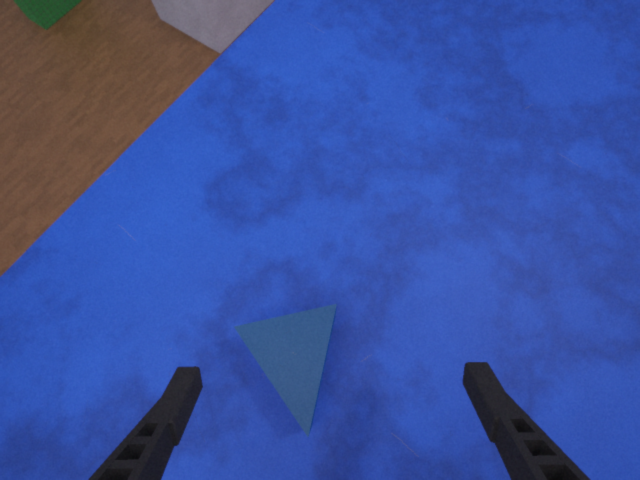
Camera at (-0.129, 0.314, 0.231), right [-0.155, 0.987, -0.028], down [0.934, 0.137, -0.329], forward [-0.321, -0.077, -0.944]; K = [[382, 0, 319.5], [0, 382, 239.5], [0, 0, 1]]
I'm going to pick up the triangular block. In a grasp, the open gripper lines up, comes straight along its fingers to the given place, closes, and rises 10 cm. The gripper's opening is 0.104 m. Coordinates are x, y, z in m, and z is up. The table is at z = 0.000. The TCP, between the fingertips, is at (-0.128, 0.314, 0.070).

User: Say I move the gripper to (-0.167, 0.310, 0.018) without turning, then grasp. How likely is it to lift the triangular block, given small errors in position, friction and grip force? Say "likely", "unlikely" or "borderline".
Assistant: borderline

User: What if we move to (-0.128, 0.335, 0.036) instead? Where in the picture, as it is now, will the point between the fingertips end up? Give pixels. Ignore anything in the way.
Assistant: (376, 382)
